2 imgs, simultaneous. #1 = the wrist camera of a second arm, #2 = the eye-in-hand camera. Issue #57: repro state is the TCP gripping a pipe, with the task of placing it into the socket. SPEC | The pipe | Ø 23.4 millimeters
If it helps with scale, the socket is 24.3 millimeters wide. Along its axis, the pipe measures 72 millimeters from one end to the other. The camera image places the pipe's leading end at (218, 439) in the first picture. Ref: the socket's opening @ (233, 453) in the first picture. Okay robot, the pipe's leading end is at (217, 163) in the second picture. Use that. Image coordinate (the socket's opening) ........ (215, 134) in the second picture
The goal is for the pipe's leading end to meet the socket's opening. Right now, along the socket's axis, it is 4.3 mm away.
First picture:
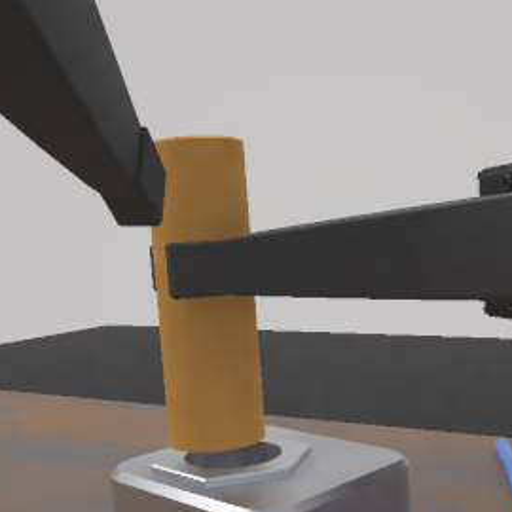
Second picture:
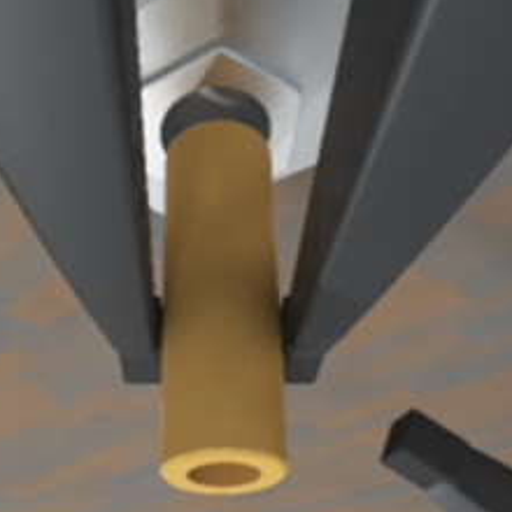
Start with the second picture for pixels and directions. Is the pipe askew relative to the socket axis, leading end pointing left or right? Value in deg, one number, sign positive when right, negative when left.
1
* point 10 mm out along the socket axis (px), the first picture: (231, 414)
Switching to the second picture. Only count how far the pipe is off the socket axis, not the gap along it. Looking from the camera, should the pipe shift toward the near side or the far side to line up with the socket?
Near side
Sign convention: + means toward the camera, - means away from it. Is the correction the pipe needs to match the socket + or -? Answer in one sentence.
The correction is +.
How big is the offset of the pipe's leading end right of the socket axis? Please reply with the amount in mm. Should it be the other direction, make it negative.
0.3
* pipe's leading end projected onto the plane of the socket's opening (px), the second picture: (217, 148)
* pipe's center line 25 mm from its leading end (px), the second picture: (219, 258)
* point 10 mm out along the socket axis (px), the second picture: (216, 170)
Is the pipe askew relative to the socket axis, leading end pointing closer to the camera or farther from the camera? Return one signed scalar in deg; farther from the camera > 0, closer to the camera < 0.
-1
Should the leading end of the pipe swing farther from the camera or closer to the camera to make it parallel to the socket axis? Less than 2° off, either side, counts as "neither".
neither
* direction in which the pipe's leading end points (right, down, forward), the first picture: [0.06, 0.99, 0.10]
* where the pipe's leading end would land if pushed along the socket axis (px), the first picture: (219, 456)
